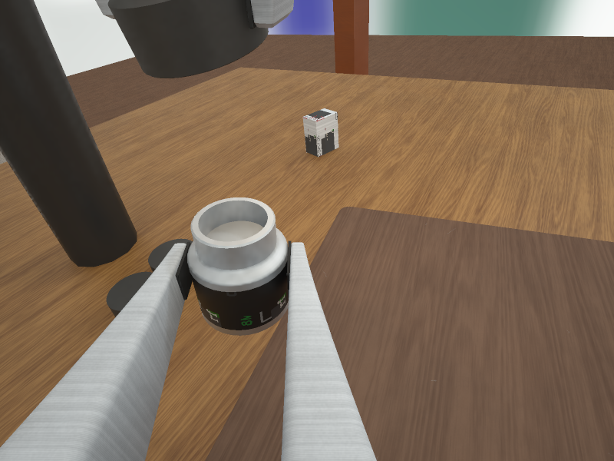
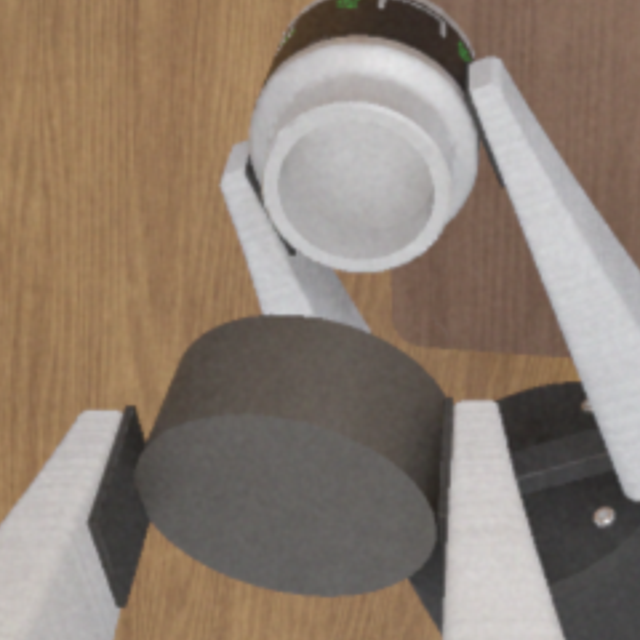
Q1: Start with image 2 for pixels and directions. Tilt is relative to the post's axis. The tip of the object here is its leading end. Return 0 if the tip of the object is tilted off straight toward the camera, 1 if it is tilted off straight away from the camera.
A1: 0
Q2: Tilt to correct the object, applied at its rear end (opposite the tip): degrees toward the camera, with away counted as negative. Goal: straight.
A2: 13°
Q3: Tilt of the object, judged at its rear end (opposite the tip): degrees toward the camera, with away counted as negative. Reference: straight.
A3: -13°
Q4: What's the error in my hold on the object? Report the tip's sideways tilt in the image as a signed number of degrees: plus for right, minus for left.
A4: 4°
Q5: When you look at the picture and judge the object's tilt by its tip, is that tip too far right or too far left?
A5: The tip is too far right.
